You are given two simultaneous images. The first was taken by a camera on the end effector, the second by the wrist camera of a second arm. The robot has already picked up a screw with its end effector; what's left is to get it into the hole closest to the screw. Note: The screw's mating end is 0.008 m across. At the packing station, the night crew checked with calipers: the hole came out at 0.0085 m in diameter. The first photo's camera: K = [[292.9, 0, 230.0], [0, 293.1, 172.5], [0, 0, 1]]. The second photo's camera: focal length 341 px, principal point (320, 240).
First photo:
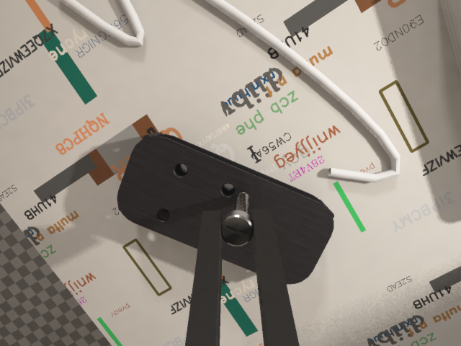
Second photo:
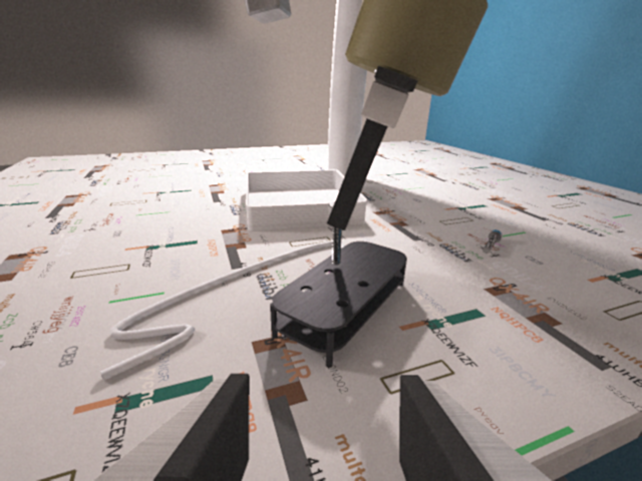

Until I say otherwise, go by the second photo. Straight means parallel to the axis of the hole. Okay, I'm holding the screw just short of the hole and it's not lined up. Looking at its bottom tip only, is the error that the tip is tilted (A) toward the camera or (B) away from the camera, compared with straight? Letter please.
B
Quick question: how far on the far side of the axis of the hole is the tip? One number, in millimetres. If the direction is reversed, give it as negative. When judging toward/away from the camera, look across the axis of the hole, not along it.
9.3
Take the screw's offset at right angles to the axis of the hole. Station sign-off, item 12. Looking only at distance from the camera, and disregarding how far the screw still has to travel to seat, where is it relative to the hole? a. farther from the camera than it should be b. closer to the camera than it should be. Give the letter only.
a
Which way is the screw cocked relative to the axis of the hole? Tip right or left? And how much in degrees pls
0.6° right
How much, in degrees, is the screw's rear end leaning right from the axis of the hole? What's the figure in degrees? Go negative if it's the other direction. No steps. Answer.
-0.6
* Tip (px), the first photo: (243, 198)
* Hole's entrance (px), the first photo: (228, 190)
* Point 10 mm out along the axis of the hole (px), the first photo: (227, 194)
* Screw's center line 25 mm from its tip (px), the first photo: (240, 210)
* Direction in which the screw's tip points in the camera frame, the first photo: [0.10, -0.19, 0.98]
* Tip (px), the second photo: (336, 262)
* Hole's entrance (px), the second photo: (329, 271)
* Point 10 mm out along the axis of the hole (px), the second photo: (329, 261)
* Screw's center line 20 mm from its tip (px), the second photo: (336, 242)
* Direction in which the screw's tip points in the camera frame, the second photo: [-0.01, 0.88, 0.47]
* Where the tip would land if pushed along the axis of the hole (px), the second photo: (336, 266)
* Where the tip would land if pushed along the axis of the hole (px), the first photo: (243, 196)
